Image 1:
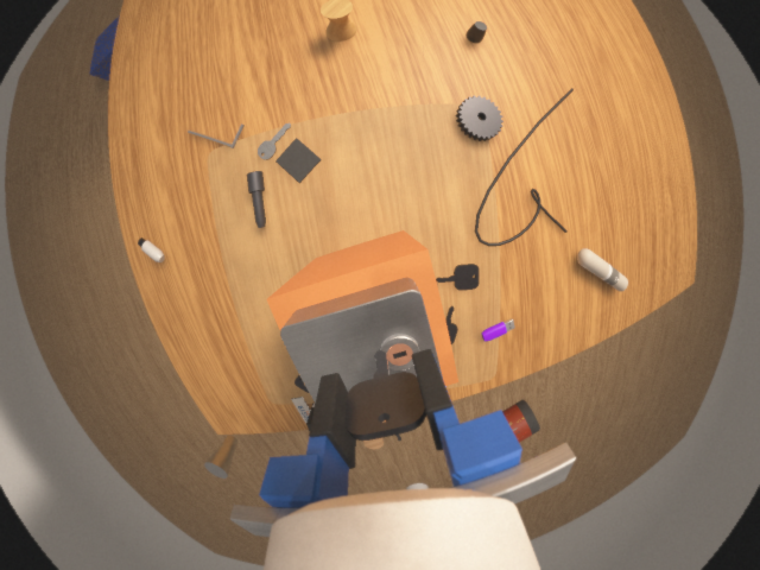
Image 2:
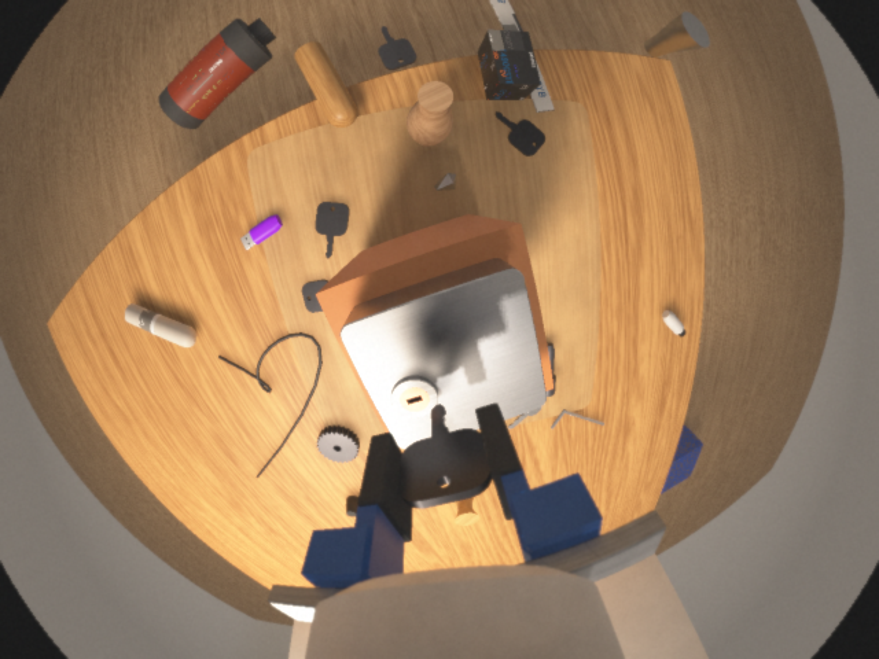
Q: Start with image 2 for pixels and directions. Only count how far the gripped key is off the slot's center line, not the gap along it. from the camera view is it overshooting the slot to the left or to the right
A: to the right
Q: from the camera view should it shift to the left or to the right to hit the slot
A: to the left
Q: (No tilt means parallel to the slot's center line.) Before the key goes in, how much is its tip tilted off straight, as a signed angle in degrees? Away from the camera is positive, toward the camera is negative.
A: +3°
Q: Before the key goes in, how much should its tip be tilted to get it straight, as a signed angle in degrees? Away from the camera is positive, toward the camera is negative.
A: -3°
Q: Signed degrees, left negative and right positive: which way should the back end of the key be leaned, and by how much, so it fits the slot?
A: +2°
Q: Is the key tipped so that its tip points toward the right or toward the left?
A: Its tip points toward the right.
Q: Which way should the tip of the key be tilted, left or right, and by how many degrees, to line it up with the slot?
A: Left, 2 degrees
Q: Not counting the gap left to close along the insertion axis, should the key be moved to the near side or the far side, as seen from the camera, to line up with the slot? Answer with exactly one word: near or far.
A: near
